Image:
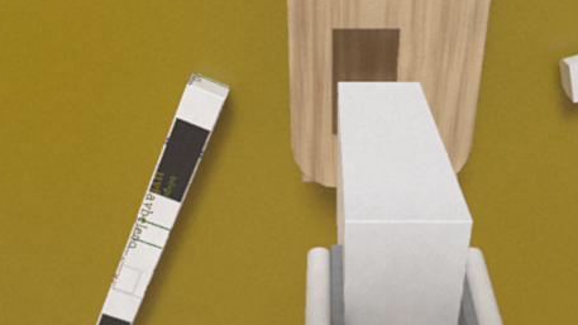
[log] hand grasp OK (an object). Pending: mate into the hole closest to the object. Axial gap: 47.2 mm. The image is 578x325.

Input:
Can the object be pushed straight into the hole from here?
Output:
Yes. It's lined up and straight, so guide it straight in.
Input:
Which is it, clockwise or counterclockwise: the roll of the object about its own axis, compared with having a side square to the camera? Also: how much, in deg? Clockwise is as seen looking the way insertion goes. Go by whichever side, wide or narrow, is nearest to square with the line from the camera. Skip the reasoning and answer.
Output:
Clockwise, 10 deg
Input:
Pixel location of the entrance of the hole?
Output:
(364, 85)
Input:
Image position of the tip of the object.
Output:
(375, 148)
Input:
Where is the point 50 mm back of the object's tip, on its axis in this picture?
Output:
(394, 262)
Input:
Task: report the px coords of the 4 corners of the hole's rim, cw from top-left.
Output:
(332, 28), (400, 28), (393, 137), (331, 137)
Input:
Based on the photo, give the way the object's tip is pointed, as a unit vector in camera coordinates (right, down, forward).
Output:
[0.00, -0.46, 0.89]
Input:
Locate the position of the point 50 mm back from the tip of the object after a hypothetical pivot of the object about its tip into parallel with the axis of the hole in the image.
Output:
(394, 262)
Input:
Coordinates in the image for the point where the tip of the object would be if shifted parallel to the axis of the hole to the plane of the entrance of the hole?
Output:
(365, 85)
